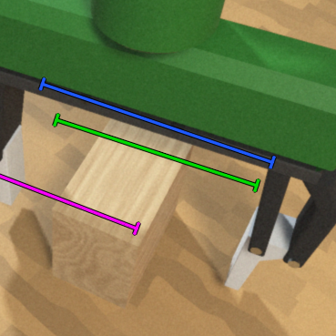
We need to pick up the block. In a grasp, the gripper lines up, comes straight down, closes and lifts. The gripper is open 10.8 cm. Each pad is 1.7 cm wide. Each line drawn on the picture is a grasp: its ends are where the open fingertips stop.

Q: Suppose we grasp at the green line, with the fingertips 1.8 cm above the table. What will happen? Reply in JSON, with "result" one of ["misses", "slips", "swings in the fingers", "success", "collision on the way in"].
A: {"result": "misses"}
